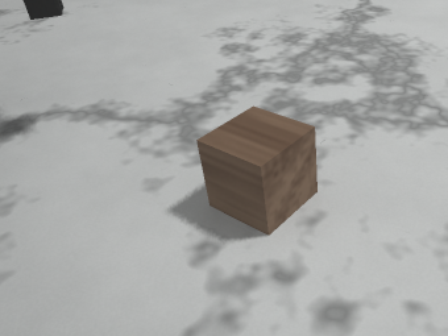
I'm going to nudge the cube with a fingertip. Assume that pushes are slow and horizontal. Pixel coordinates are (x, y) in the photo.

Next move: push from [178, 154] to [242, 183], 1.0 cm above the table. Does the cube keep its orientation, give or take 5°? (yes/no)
no
